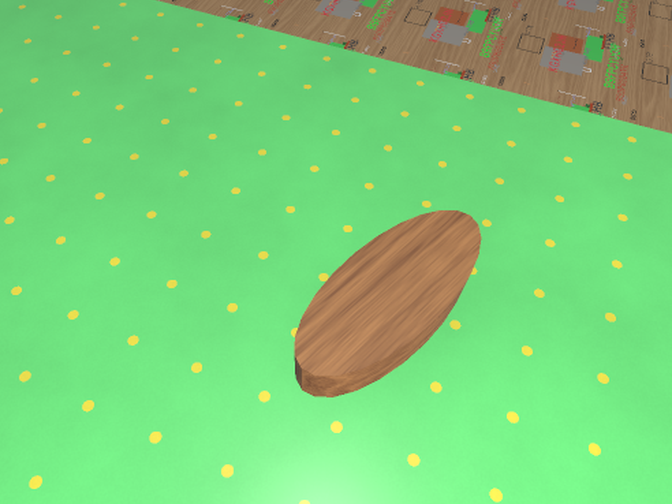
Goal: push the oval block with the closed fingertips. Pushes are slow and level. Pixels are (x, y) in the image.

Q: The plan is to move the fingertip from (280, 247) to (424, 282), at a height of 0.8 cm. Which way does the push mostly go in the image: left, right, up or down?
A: right

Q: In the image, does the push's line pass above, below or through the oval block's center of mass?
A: Above it

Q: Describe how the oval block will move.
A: It slides, and turns clockwise by about 35° (seen from above).
